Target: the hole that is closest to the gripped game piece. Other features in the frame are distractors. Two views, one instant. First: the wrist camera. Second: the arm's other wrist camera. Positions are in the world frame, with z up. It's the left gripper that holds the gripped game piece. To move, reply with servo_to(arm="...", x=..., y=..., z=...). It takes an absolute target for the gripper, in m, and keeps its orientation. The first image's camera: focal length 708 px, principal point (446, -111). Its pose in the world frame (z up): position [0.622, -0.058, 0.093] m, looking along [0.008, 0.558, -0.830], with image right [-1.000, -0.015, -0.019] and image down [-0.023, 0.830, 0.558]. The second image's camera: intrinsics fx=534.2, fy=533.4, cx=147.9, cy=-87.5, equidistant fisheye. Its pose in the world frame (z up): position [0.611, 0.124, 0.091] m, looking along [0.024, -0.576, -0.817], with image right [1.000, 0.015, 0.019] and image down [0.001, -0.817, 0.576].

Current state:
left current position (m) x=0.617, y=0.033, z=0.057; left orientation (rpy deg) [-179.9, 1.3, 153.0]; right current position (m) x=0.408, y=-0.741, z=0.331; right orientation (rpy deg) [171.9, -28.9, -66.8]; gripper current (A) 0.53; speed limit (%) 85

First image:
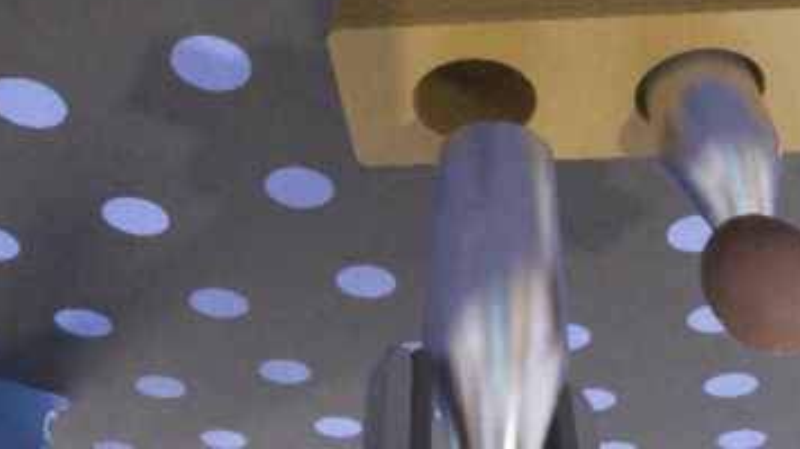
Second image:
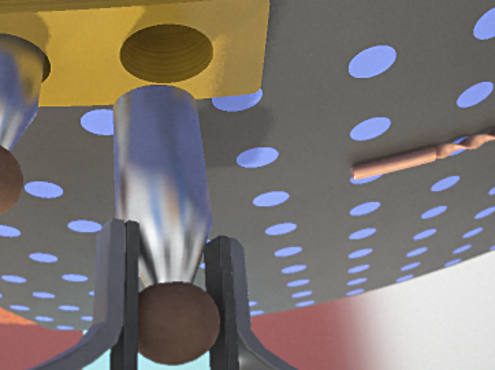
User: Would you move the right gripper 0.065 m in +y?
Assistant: servo_to(arm="right", x=0.408, y=-0.676, z=0.331)

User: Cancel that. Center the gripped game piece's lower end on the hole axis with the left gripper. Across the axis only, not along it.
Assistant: servo_to(arm="left", x=0.620, y=0.035, z=0.057)
